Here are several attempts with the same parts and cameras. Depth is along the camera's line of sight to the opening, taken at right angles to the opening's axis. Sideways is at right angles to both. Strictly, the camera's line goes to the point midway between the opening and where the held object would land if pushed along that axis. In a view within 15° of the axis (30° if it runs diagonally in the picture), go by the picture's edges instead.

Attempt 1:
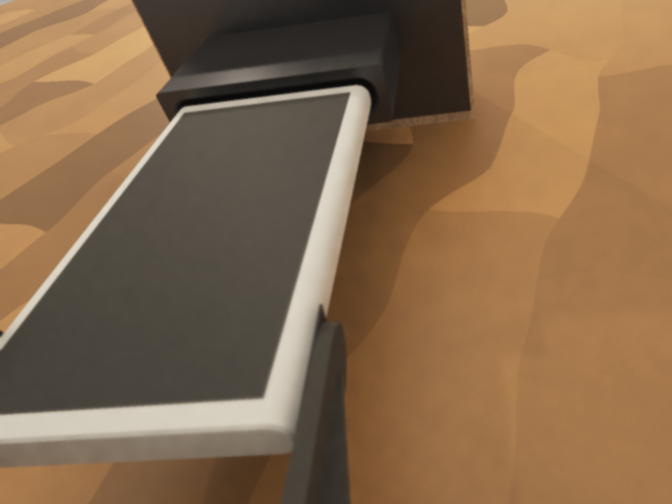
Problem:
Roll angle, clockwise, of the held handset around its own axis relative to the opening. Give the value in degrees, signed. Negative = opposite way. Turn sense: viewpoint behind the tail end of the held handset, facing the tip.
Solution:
0
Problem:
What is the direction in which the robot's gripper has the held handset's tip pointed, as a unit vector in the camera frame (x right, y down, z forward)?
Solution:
[0.01, -0.67, 0.74]
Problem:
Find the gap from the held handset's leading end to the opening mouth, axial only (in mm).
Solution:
0.2 mm

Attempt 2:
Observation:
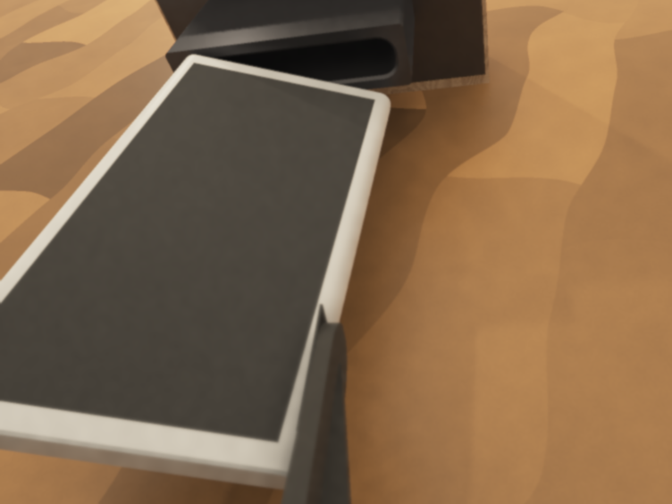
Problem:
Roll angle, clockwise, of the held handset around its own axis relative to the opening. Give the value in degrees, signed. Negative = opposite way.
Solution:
18
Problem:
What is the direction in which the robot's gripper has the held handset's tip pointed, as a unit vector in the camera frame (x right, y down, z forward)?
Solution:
[0.08, -0.73, 0.67]
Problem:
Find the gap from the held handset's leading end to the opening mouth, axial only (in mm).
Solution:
4.1 mm

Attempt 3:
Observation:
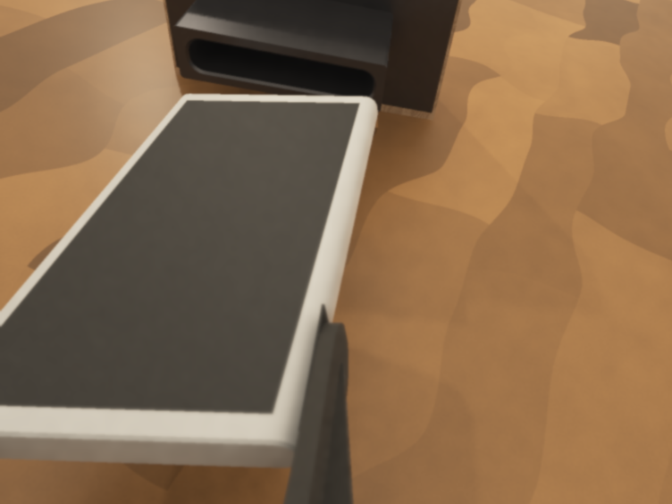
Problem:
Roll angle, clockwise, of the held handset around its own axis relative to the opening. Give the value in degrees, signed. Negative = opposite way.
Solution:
-12
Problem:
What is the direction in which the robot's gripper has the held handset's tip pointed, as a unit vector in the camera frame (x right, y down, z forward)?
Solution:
[0.03, -0.68, 0.74]
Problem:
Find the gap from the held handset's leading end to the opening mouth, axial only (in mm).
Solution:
29.8 mm

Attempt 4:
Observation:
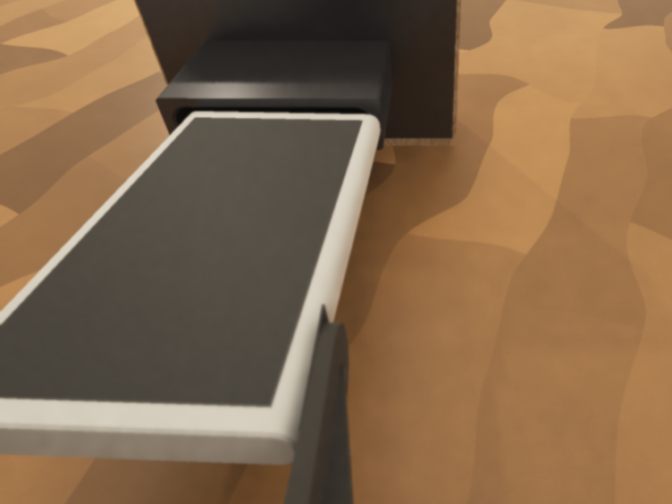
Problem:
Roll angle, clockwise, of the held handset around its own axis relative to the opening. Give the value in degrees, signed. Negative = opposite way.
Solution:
0
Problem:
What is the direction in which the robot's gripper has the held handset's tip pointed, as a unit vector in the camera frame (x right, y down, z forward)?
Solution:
[0.04, -0.62, 0.78]
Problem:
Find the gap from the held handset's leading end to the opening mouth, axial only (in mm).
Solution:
3.7 mm
